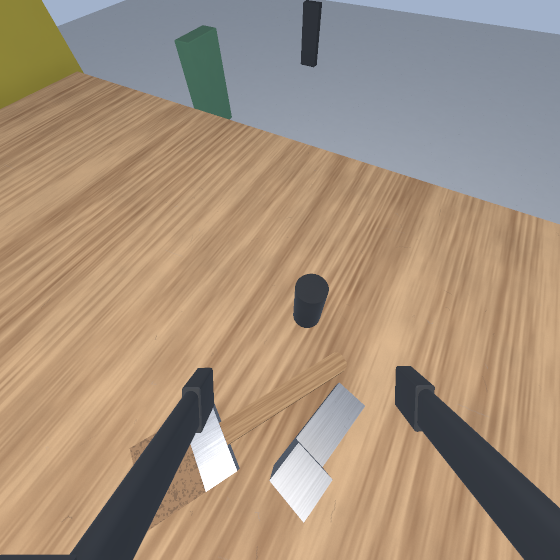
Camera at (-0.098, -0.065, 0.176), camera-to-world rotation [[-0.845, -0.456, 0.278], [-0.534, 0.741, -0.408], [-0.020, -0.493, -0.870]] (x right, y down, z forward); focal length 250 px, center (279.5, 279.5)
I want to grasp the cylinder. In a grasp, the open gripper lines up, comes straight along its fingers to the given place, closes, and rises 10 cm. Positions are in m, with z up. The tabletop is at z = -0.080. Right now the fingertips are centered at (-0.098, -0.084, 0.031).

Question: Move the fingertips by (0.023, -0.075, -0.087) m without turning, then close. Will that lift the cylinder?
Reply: Yes

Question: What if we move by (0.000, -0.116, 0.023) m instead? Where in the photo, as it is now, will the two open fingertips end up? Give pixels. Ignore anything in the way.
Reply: (319, 219) and (470, 216)

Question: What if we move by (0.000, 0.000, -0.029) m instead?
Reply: (225, 392) and (377, 391)
